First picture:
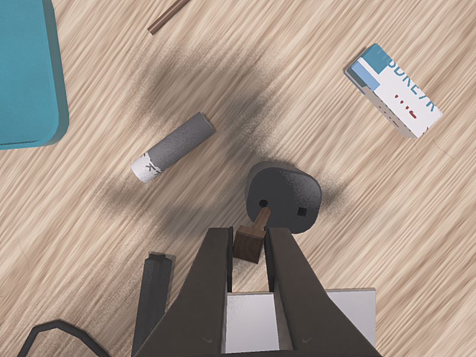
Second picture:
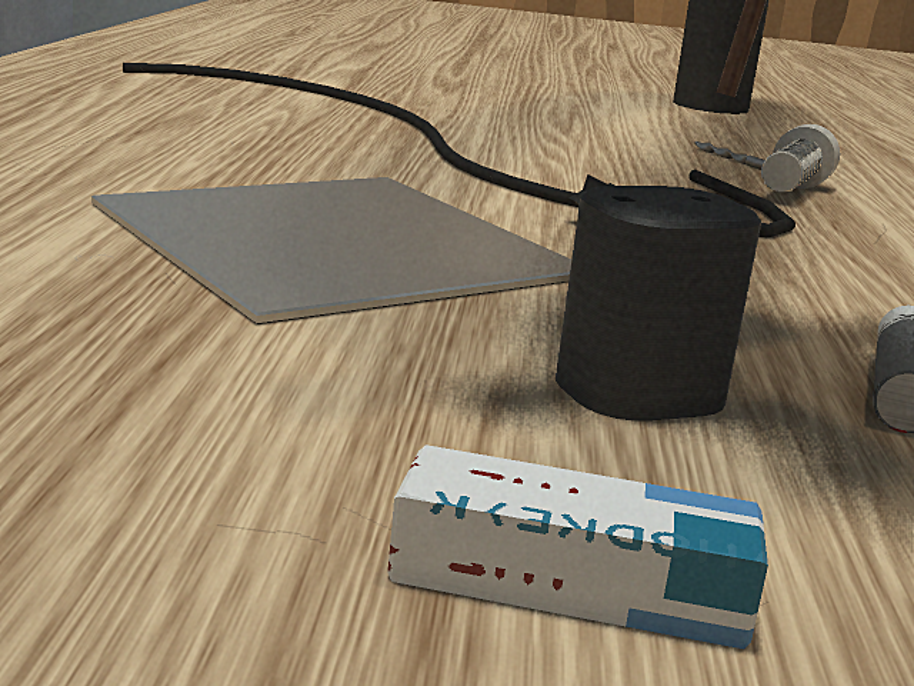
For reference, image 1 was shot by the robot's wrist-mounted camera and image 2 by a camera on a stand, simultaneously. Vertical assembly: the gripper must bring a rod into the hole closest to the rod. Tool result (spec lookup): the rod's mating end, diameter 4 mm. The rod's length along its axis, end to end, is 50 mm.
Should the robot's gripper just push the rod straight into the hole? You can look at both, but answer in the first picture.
Not yet. Swing the rod's back end 11 degrees to the right, pivoting on its tip. Move the rod 0.7 mm to the right and 1.1 mm toward the bottom of the picture. Then slide it straight in.
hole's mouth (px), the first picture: (263, 203)
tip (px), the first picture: (265, 211)
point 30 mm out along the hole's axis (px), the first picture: (269, 218)
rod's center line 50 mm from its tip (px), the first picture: (246, 247)
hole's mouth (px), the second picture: (701, 198)
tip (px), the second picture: (725, 94)
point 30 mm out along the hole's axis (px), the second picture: (726, 55)
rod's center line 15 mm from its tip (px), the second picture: (749, 21)
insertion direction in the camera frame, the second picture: [-0.10, 0.93, 0.35]
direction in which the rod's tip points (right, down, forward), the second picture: [-0.26, 0.93, 0.26]
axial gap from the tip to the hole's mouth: 22.3 mm
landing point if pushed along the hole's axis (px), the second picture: (706, 200)
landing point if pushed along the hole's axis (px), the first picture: (262, 201)
